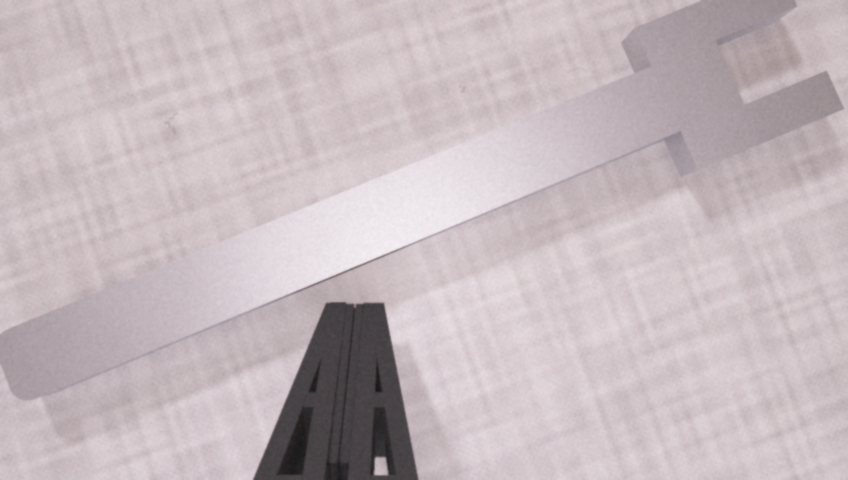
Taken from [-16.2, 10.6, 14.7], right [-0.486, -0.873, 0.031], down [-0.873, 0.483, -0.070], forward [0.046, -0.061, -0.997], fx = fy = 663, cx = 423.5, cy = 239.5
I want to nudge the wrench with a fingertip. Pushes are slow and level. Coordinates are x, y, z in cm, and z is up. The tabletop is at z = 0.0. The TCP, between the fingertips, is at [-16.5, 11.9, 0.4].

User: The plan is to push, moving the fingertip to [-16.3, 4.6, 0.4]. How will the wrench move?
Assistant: It slides along with almost no turn.

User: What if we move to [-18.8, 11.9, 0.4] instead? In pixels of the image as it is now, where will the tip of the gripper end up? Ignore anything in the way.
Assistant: [409, 422]

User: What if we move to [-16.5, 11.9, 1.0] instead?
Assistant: [354, 326]

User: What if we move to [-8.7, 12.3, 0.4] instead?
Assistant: [167, 23]

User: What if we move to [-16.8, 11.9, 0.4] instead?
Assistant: [363, 338]
